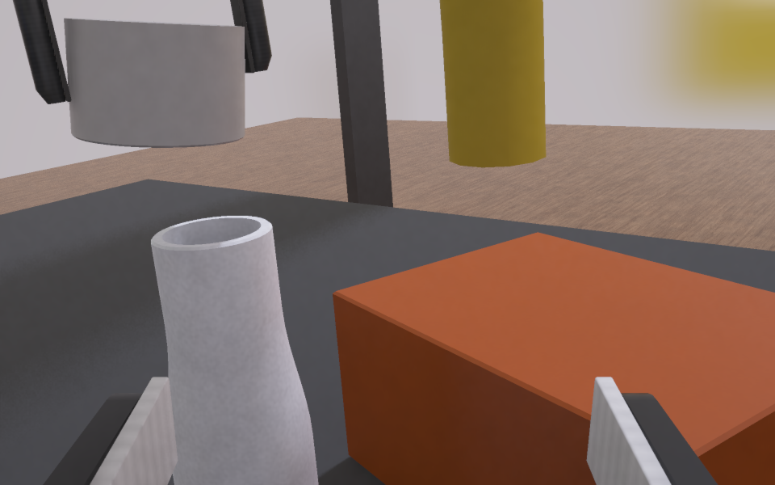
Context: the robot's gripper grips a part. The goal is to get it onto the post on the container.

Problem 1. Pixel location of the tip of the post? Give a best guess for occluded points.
(212, 230)

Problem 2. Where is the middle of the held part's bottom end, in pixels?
(160, 134)

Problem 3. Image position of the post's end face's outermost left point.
(150, 239)

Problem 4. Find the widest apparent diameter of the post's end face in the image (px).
122

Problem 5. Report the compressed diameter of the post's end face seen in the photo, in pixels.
29

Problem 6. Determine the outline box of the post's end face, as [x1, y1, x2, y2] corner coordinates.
[150, 215, 271, 248]

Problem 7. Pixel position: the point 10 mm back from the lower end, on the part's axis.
(158, 64)

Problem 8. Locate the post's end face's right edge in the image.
(271, 222)

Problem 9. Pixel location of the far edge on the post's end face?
(208, 217)

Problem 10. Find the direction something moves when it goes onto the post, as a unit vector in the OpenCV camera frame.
[0.07, 0.96, 0.28]

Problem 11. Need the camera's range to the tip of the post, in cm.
12.1 cm
